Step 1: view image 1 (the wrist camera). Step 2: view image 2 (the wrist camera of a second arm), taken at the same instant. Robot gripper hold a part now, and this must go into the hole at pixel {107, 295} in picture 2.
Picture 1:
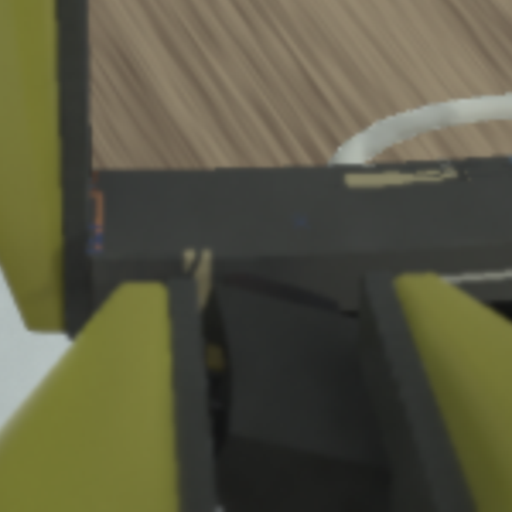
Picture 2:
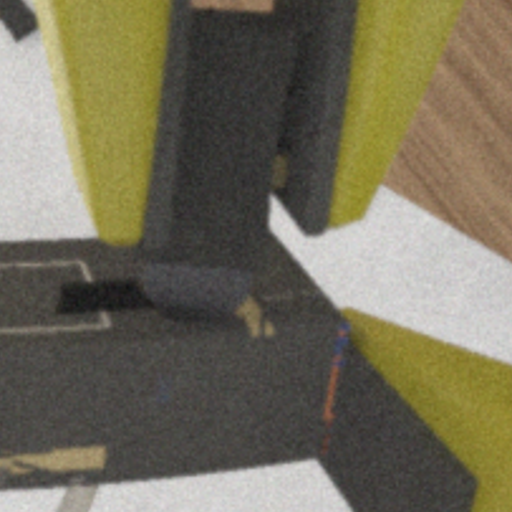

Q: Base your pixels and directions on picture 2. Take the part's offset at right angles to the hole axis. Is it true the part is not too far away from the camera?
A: Yes

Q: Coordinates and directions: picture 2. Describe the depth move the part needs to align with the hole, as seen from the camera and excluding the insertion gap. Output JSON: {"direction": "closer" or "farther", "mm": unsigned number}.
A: {"direction": "farther", "mm": 3}

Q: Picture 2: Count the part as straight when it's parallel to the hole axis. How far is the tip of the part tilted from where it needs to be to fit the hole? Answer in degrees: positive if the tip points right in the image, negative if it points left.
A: -2°

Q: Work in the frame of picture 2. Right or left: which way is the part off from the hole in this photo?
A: It's off to the right.

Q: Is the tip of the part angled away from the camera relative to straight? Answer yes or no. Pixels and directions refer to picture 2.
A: yes

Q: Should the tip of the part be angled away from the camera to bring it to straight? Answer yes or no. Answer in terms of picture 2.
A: no

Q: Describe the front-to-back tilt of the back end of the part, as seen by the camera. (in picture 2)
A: Leaning toward the camera

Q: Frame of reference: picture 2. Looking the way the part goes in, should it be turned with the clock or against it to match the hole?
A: Against it
